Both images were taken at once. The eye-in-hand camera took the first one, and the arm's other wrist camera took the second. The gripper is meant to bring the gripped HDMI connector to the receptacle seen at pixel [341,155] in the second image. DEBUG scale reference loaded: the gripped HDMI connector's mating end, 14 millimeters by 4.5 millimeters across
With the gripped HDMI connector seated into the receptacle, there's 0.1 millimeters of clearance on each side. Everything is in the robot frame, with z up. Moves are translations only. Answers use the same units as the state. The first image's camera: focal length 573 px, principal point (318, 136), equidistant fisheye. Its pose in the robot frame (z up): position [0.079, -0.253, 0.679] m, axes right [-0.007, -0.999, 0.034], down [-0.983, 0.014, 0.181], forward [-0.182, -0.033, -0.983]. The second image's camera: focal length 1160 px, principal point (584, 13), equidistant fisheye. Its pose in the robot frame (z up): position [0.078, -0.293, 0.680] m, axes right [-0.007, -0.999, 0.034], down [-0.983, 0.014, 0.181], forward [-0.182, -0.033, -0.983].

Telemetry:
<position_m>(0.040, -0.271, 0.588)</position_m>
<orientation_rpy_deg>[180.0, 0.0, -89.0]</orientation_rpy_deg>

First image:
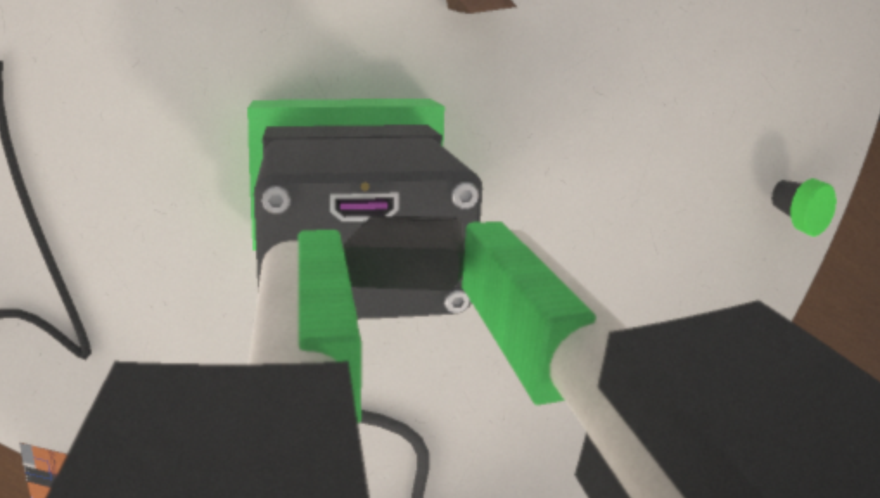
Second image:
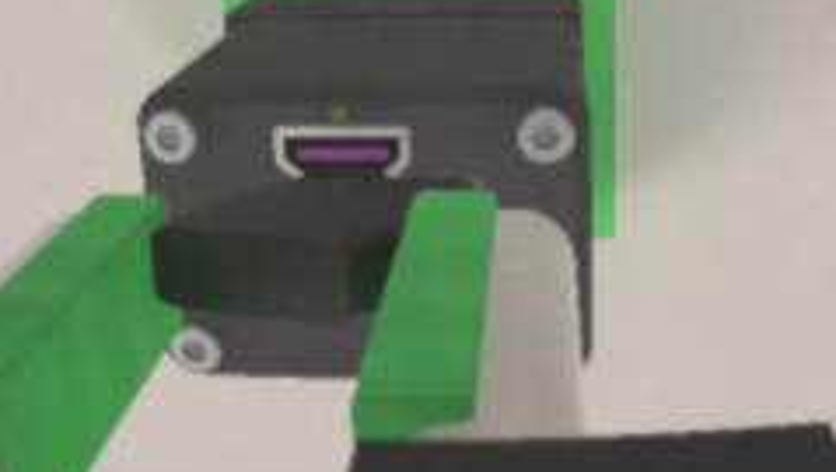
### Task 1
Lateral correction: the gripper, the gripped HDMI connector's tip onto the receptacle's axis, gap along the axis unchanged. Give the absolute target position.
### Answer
(0.042, -0.260, 0.588)

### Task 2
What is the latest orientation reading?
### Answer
[180.0, 0.0, -89.0]

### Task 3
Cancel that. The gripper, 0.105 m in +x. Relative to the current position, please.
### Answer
(0.105, 0.000, 0.000)
